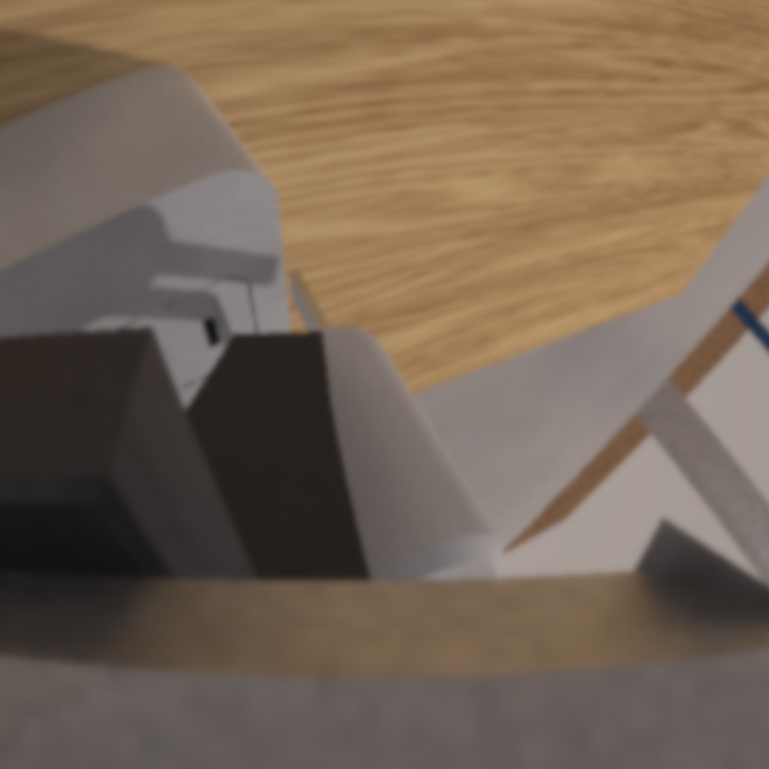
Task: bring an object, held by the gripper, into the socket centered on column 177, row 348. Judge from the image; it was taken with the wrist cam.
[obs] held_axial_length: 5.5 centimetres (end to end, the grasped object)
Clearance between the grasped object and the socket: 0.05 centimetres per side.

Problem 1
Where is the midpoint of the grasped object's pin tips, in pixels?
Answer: (255, 296)
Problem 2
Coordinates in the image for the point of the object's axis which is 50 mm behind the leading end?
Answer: (388, 573)
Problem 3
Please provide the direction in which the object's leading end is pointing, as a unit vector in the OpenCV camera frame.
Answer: [-0.42, -0.71, 0.56]
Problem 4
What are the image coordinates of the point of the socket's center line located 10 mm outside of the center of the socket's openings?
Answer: (202, 396)
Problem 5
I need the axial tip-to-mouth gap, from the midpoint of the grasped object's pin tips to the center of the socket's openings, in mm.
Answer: 2 mm
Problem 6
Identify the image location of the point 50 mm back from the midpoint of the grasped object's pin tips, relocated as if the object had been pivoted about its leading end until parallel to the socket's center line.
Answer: (438, 576)
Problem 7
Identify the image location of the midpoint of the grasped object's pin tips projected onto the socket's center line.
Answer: (181, 356)
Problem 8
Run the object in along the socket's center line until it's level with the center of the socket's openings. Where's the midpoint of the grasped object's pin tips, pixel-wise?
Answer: (250, 289)
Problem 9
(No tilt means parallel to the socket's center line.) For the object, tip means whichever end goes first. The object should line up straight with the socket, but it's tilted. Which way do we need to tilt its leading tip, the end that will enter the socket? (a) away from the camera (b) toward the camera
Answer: b
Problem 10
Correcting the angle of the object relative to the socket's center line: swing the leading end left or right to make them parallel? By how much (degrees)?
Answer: Left, 6 deg
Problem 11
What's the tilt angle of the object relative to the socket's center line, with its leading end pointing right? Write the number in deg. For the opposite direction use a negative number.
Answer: 6
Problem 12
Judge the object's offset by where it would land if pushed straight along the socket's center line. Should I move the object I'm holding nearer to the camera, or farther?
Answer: I should move it farther.
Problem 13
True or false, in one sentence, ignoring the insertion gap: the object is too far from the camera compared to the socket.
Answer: False, it is not too far from the camera.
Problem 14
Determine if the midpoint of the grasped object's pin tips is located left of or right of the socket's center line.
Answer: Right
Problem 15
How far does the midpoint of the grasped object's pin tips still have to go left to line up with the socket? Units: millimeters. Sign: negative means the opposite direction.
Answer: 14
